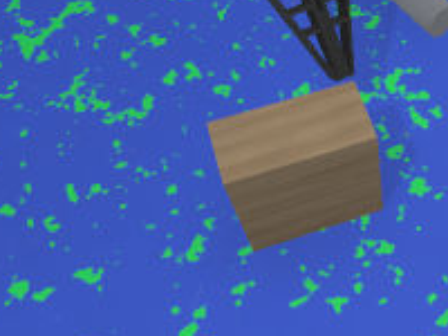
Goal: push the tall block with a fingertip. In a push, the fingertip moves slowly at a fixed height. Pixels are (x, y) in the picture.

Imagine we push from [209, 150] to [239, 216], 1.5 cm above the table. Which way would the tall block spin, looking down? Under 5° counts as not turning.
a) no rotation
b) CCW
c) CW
b
